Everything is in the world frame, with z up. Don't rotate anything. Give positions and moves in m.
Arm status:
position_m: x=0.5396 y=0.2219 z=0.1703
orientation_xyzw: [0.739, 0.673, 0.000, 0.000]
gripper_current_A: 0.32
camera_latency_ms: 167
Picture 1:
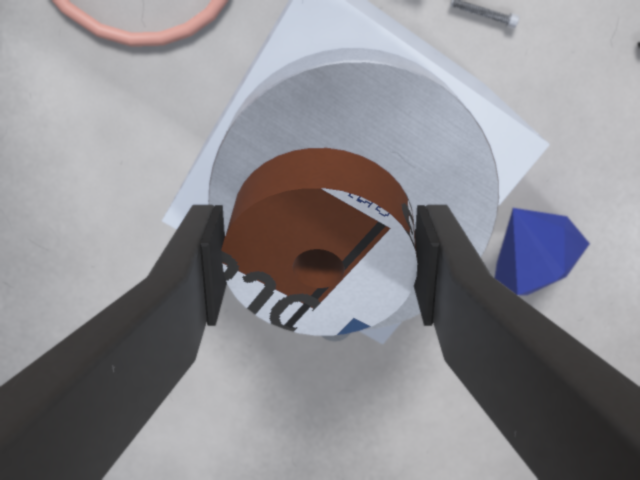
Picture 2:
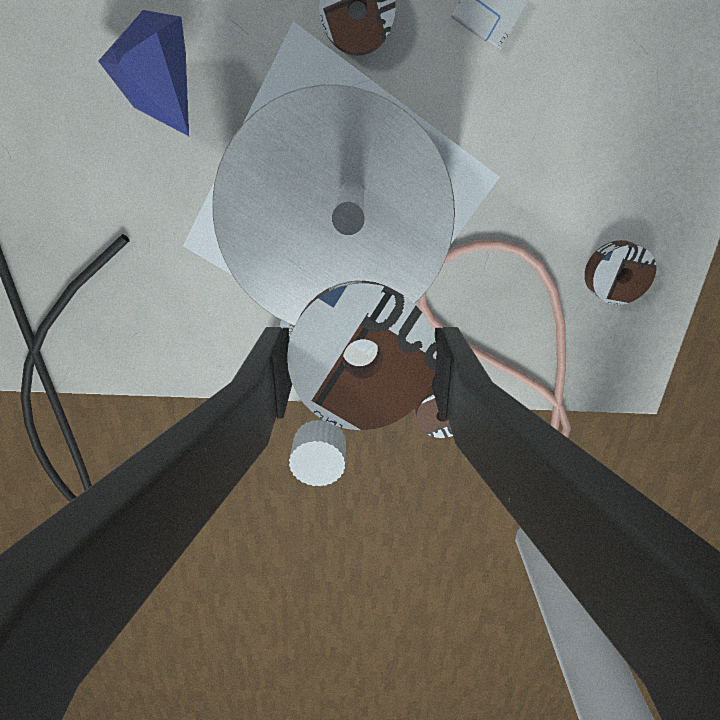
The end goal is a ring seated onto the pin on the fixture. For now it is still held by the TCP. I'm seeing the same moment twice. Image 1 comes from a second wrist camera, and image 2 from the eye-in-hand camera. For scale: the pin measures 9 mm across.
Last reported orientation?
[0.739, 0.673, 0.000, 0.000]
